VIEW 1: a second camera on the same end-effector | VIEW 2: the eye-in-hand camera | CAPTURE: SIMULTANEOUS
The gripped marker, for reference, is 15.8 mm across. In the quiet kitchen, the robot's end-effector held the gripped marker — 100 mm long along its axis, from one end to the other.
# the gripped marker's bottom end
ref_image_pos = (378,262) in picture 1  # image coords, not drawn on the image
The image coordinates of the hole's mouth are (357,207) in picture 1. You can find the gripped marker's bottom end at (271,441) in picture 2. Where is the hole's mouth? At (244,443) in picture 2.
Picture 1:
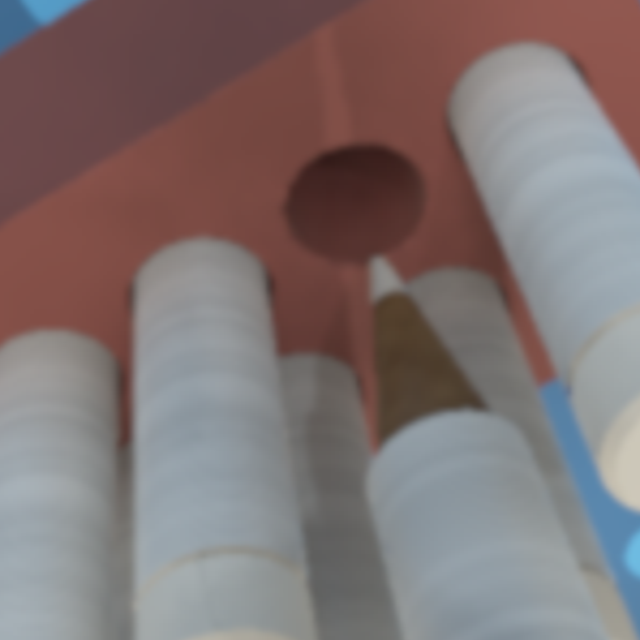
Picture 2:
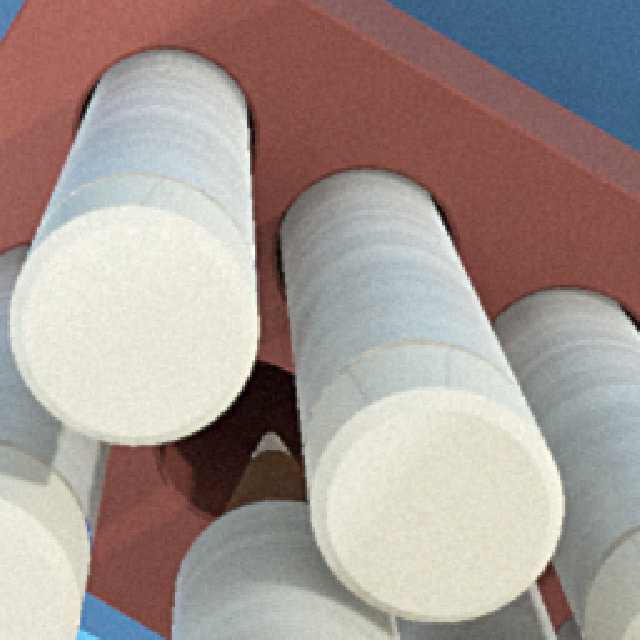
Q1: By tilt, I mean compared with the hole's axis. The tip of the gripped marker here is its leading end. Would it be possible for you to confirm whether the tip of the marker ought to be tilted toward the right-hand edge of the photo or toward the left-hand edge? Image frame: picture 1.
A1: It ought to be tilted toward the right-hand edge.
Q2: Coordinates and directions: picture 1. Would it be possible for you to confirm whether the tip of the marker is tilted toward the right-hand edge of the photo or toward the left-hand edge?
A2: It is tilted toward the left-hand edge.
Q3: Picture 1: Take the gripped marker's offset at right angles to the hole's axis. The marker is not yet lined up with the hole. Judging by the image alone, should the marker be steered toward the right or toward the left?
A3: Toward the left
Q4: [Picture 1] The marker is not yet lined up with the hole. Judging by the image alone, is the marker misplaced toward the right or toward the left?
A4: Toward the right
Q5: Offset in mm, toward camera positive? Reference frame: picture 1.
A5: -3.8 mm
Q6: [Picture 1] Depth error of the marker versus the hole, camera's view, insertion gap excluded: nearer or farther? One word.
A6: farther
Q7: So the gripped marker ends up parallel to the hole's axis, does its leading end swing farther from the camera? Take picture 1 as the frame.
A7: yes
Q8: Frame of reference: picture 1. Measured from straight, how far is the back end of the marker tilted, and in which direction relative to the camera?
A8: 2°, away from the camera
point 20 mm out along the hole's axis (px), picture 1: (384,309)
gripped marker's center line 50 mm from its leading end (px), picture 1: (495,613)
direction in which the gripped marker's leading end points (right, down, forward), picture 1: [-0.21, -0.55, 0.81]
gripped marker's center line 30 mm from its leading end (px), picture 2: (280,580)
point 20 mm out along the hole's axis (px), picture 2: (246,535)
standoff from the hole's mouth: 6.6 mm
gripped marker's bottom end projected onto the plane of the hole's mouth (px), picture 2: (269,415)
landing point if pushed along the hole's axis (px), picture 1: (370,230)
